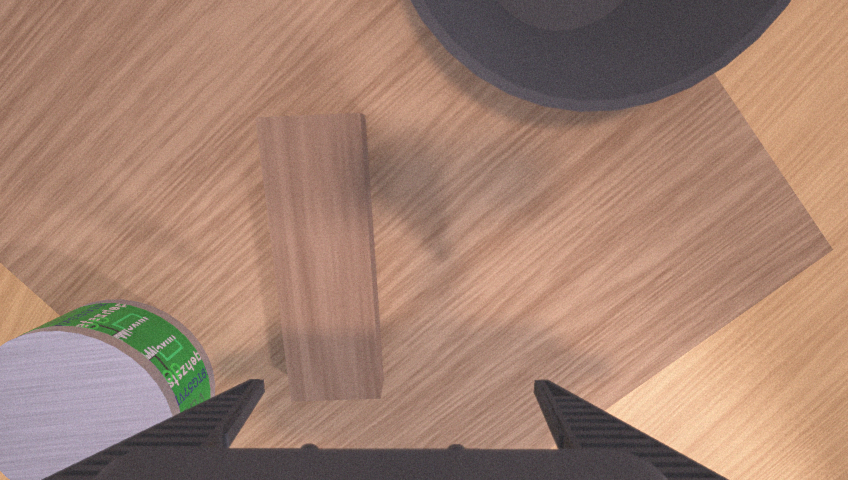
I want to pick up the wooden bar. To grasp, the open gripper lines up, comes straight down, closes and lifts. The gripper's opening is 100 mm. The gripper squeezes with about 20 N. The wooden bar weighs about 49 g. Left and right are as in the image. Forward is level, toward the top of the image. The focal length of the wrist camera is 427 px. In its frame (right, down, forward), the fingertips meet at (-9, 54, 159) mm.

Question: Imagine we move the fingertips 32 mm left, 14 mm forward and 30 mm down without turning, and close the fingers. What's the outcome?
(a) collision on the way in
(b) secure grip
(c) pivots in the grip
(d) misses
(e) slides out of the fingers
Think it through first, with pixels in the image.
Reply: Open fingertips: (212, 318) and (443, 319)
Their height above the table: 19 mm
Way in: clear.
Between the pads: nothing. They close 3 mm short of it.
Answer: d

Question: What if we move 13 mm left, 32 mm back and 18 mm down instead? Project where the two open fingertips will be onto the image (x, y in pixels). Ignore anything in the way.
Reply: (257, 427) and (489, 428)

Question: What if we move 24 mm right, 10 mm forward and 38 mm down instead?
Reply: (345, 318) and (566, 319)

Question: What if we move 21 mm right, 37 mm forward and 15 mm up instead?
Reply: (305, 305) and (619, 306)
